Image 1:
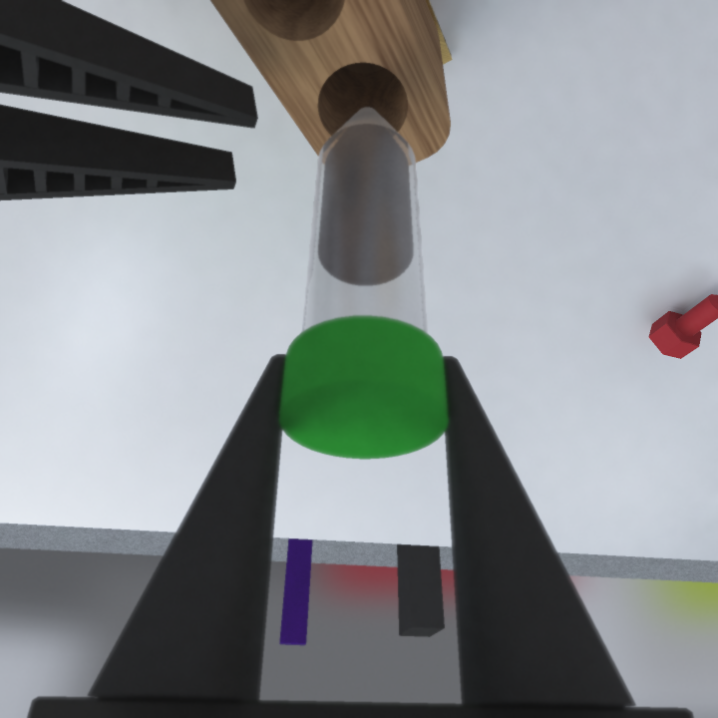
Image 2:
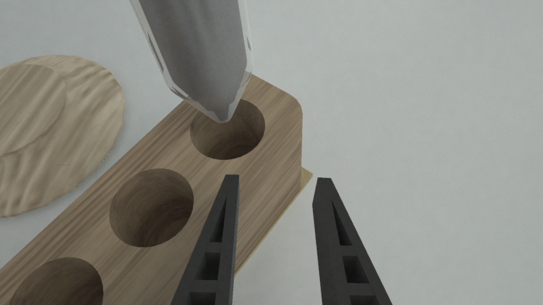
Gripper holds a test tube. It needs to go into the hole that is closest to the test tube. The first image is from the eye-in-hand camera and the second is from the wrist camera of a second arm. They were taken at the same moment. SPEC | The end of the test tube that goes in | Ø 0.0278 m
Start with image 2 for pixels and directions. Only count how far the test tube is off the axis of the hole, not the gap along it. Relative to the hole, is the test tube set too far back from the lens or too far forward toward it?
Too far back from the lens, 1.3 mm.

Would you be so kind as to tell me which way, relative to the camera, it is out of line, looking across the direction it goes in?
Away from the camera
